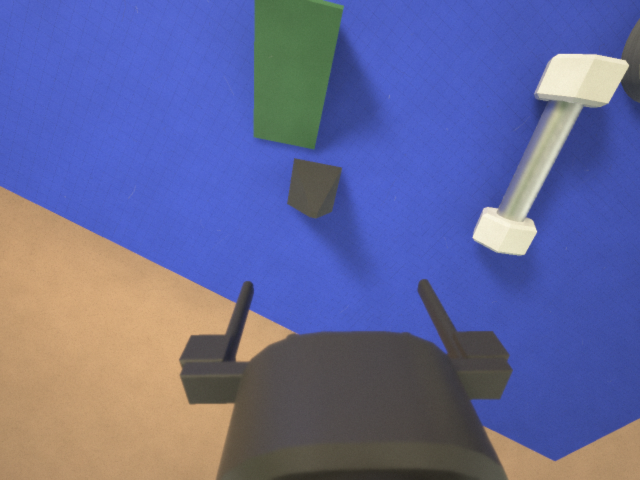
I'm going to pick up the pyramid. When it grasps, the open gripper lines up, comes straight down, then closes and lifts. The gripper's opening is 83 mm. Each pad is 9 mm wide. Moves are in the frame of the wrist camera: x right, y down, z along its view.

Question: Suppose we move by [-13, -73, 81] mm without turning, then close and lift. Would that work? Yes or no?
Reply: No

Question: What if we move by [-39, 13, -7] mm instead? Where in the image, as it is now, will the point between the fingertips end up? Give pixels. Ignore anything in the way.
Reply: [256, 316]

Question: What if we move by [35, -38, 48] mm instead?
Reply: [384, 219]
